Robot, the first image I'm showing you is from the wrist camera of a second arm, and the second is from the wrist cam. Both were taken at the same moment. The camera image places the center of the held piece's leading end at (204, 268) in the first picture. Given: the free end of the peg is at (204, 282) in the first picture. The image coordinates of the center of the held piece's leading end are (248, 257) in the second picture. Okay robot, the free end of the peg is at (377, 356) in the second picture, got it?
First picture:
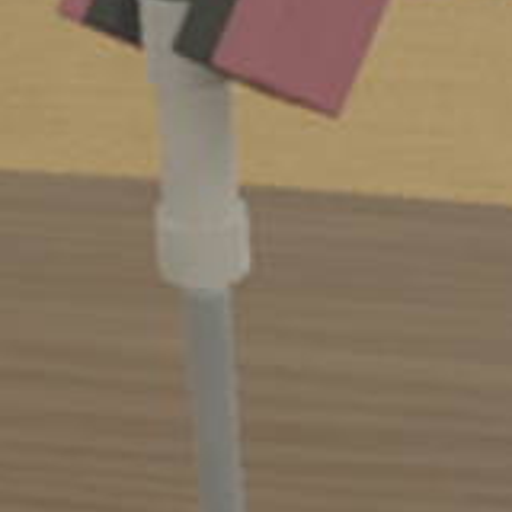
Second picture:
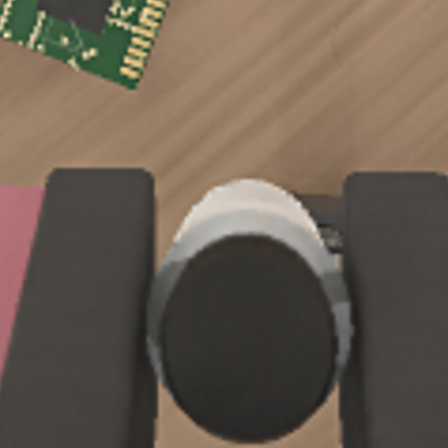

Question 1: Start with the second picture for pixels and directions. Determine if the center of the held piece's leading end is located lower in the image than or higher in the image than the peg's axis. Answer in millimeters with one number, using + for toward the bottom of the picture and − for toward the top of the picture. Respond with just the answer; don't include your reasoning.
-9.8
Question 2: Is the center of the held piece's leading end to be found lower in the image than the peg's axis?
No
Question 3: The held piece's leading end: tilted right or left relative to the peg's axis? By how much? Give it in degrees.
0°
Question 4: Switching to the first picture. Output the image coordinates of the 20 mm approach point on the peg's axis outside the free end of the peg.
(197, 171)
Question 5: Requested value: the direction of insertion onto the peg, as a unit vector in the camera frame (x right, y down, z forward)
[0.01, 0.83, 0.56]
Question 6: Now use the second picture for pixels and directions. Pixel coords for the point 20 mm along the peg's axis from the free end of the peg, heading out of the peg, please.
(398, 394)
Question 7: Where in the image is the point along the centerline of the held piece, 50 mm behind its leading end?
(248, 335)
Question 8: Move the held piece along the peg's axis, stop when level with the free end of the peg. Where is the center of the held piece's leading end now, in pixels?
(248, 247)
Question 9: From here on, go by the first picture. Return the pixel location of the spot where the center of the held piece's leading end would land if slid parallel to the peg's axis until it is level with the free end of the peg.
(208, 330)
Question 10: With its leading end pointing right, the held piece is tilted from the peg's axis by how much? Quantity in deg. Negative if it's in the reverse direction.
0
